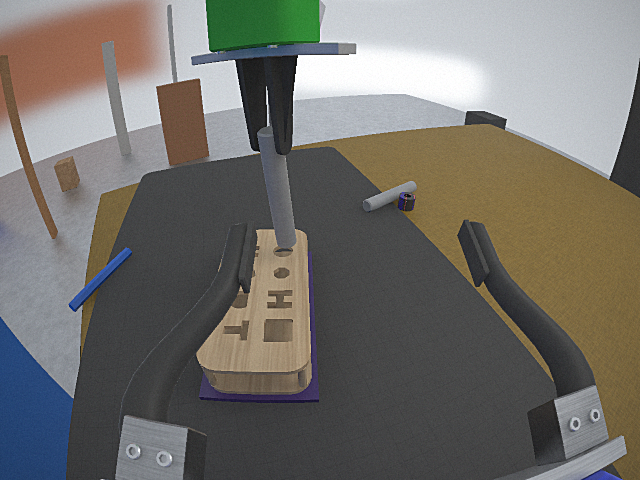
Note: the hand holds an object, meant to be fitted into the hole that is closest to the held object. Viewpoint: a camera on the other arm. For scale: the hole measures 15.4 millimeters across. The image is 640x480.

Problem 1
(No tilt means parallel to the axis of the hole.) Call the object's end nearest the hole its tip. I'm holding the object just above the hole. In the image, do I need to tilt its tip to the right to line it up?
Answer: No
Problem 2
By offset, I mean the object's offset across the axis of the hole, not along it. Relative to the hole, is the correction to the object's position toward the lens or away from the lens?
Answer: Away from the lens
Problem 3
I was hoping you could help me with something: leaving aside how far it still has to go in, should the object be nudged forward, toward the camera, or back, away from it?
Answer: back
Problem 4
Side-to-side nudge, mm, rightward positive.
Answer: -3.4 mm
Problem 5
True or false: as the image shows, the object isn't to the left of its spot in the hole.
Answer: True
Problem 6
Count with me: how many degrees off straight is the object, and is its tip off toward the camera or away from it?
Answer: 6.9 degrees, away from the camera.
